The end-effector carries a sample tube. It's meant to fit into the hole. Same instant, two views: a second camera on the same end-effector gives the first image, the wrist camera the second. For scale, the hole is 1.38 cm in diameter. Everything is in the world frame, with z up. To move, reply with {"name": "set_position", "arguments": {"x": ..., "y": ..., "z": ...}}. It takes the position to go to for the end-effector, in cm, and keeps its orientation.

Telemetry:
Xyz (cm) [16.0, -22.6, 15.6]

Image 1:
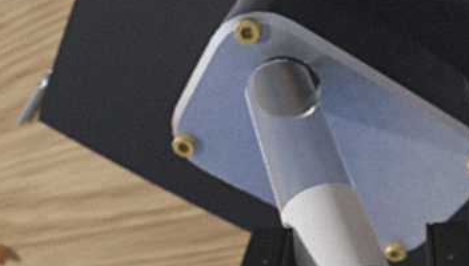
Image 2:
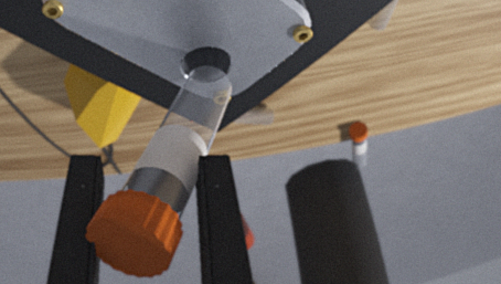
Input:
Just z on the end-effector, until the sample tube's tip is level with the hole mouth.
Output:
{"name": "set_position", "arguments": {"x": 16.0, "y": -22.6, "z": 15.2}}
